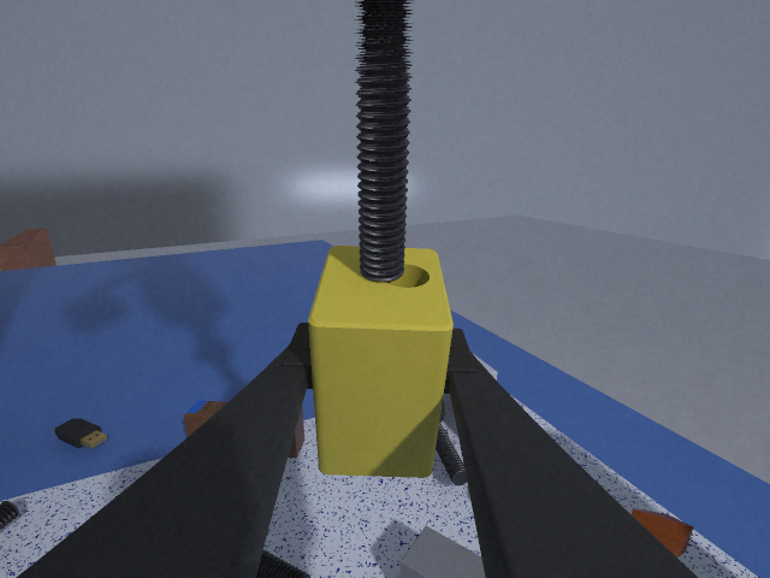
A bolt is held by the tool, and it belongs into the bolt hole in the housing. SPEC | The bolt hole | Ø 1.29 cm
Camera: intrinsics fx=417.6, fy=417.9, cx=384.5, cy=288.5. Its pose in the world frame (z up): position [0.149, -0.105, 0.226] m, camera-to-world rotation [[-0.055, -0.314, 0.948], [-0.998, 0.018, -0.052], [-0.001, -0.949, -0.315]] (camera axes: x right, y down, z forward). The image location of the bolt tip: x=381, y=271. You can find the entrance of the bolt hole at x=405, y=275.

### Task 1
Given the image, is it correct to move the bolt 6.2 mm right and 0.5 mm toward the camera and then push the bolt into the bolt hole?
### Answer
Yes. It's already straight, so go ahead.

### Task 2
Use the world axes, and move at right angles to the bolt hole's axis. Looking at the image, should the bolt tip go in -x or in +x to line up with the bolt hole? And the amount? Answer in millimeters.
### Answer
-x, 1.1 mm

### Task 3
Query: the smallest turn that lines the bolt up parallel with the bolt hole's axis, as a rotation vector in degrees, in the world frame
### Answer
[1, 2, 0]

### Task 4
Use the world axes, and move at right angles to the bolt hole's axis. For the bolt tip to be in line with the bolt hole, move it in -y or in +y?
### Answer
-y

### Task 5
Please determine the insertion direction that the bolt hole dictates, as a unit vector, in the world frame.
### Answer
[0.21, 0.02, -0.98]
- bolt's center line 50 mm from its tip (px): x=383, y=55
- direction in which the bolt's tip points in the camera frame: [-0.01, 0.84, 0.54]
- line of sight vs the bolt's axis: 60°

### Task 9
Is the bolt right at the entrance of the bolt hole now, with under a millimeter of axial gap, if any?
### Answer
yes
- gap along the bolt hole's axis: 0.4 mm
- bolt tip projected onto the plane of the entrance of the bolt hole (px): x=381, y=273
